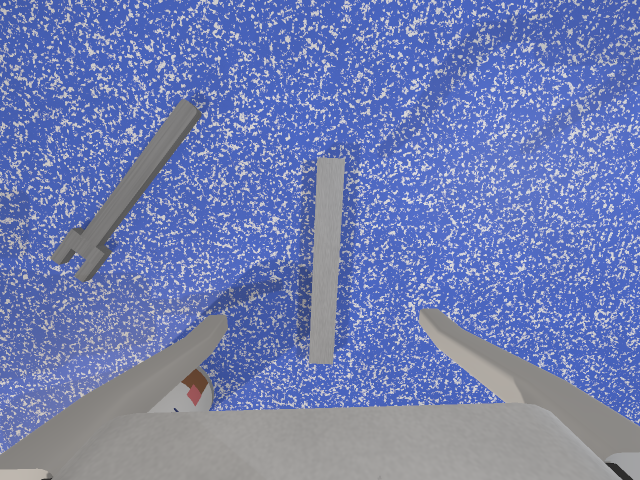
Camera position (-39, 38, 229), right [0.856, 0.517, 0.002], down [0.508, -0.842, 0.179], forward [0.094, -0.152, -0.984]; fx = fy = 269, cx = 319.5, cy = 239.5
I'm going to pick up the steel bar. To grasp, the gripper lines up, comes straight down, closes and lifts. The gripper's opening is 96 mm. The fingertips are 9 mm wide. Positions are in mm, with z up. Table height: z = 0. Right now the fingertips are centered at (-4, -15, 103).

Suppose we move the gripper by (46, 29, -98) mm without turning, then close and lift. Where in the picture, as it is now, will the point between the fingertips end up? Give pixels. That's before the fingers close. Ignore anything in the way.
(384, 264)

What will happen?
A finger hits the steel bar on the way in.

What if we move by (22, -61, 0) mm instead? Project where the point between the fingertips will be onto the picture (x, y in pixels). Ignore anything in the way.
(299, 429)

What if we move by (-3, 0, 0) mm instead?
(318, 317)

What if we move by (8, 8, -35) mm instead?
(340, 289)

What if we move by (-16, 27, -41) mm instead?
(323, 242)
